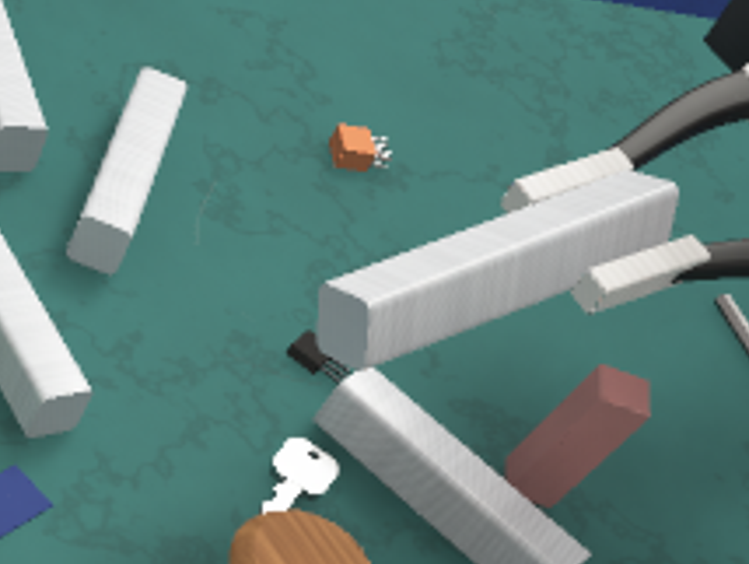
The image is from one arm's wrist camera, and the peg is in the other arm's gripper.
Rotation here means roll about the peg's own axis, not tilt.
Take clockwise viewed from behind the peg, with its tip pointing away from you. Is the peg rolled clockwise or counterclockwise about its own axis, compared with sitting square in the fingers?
Clockwise
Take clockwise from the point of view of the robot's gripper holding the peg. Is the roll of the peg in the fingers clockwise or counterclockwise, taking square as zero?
Clockwise
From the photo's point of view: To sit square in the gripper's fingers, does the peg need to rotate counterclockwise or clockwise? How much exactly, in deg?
Clockwise, 28°
